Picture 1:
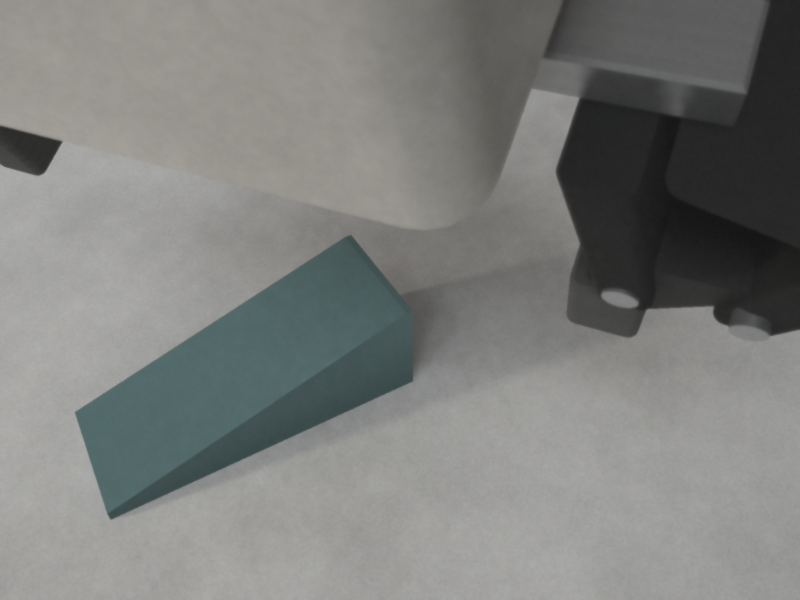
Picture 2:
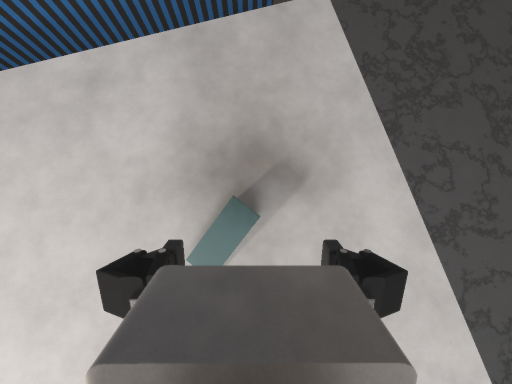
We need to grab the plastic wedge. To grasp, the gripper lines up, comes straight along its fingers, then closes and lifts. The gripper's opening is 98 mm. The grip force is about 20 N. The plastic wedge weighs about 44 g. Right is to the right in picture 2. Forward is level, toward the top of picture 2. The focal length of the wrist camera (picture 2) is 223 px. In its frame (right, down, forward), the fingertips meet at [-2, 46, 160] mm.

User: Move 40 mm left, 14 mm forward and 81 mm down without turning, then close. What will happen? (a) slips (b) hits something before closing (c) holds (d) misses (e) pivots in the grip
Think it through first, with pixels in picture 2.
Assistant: Open fingertips: [170, 233] and [261, 234]
Their height above the table: 11 mm
Way in: clear.
The fingers overlap it by 11 mm from their tips.
Width at the pads: 56 mm
Once gripped, the pads press on it head-on.
Weight: about 44 g
Center of mass: [229, 229]
The pads can hold that.
Answer: c

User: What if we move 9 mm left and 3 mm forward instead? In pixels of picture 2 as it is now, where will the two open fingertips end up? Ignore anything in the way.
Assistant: [171, 251] and [308, 251]

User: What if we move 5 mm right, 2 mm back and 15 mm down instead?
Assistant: [196, 256] and [322, 257]

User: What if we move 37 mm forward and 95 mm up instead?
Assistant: [101, 169] and [402, 171]

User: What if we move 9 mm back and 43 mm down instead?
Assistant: [197, 261] and [307, 261]

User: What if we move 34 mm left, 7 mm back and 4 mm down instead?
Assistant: [138, 265] and [273, 265]

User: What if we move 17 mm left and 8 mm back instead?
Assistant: [160, 268] and [298, 268]

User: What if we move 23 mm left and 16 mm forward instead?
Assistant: [154, 233] and [289, 233]

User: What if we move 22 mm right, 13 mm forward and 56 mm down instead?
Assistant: [225, 235] and [326, 236]
